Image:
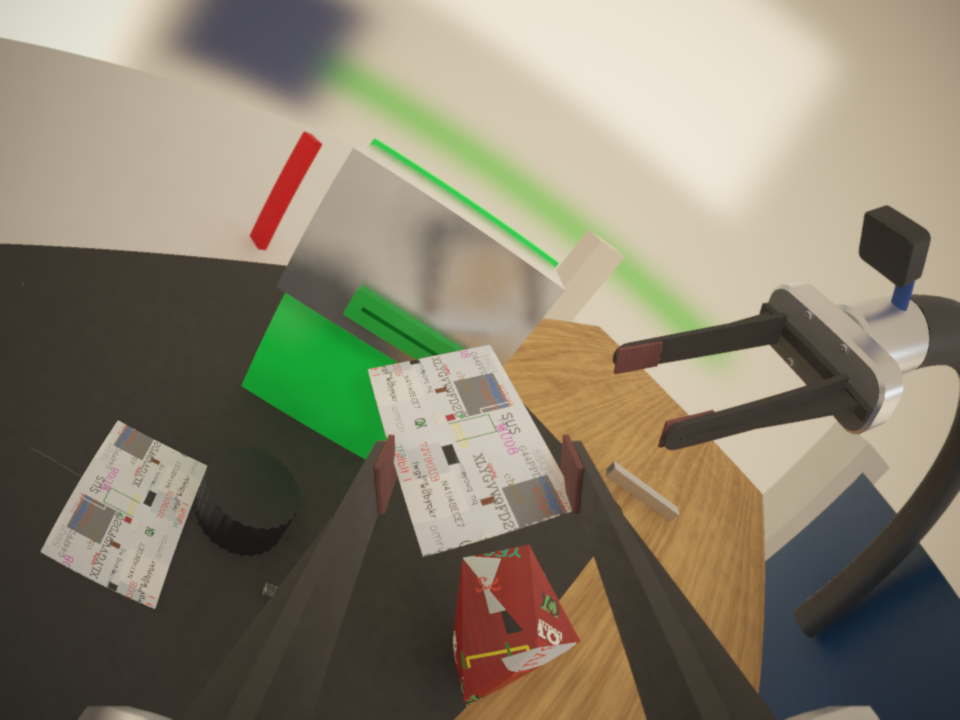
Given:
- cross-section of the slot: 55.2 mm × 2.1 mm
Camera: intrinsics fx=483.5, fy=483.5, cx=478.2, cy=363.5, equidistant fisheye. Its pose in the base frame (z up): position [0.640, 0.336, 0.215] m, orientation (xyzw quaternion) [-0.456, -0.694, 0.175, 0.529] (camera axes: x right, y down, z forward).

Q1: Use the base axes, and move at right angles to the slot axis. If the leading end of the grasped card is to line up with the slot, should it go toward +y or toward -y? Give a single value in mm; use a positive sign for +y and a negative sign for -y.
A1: -8.0
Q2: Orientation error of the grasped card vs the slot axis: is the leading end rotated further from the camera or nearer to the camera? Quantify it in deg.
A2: Nearer, 10 degrees
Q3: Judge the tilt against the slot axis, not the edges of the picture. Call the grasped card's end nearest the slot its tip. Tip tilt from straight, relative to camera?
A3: 10° toward the camera.
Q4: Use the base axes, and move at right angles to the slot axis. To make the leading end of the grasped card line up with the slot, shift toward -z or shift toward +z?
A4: -z
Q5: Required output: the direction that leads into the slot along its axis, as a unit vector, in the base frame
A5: [-1.00, -0.02, 0.00]
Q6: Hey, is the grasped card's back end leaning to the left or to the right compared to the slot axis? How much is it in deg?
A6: Right, 24 degrees
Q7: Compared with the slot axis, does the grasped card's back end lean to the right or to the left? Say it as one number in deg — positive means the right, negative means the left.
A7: 24
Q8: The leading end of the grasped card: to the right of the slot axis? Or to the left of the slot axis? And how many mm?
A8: Right, 8.2 mm
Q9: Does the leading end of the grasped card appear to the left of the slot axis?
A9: No
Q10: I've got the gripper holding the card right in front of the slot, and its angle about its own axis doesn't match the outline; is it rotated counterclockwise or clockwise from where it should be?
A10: It's rotated 35° counterclockwise from where it should be.
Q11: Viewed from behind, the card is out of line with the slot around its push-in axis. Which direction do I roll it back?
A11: Clockwise
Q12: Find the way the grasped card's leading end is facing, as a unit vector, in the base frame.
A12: [-0.89, -0.45, 0.02]
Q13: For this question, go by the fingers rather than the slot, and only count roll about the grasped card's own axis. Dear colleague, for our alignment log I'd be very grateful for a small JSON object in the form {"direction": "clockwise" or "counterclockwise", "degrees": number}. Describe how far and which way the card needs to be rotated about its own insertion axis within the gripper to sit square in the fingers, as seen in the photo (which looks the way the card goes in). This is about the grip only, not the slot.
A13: {"direction": "counterclockwise", "degrees": 3}
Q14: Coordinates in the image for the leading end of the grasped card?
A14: (430,357)
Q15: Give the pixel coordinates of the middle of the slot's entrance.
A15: (414,341)
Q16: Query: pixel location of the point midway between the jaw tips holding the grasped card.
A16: (478,456)
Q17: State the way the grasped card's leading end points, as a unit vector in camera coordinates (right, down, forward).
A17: [-0.34, -0.65, 0.68]
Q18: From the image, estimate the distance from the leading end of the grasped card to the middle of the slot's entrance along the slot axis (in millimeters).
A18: 9.5 mm
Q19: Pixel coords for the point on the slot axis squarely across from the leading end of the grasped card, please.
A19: (412,351)
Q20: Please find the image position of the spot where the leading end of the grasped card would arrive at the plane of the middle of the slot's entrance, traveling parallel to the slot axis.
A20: (432,347)
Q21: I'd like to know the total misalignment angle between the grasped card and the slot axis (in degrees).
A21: 26 degrees
